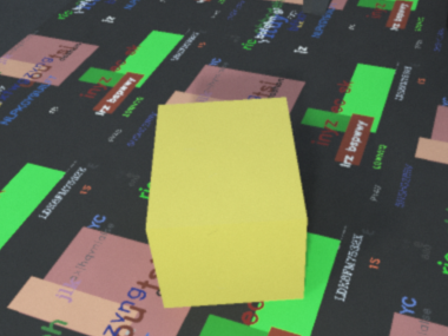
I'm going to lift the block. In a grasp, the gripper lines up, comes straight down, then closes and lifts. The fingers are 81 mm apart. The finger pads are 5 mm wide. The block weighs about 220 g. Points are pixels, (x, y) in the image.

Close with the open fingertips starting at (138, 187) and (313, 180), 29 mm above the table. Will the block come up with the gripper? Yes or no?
Yes
